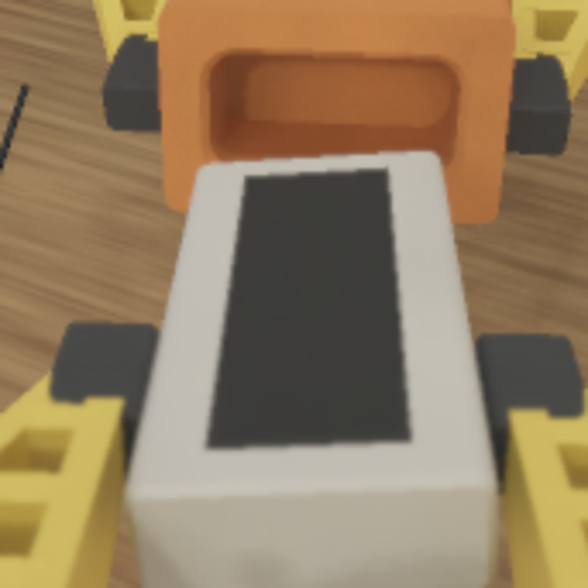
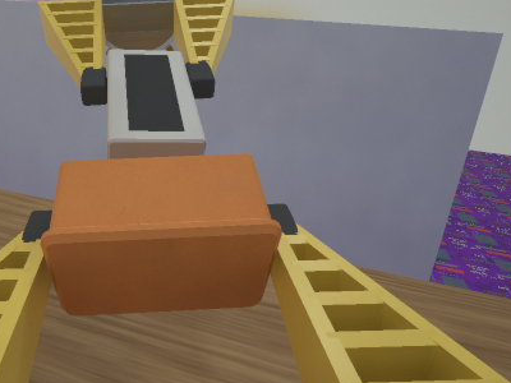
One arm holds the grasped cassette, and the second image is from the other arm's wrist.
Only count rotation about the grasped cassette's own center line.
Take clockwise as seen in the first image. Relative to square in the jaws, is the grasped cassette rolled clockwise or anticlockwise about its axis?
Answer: anticlockwise
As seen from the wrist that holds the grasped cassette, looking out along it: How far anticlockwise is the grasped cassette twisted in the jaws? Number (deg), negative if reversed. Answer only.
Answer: 5
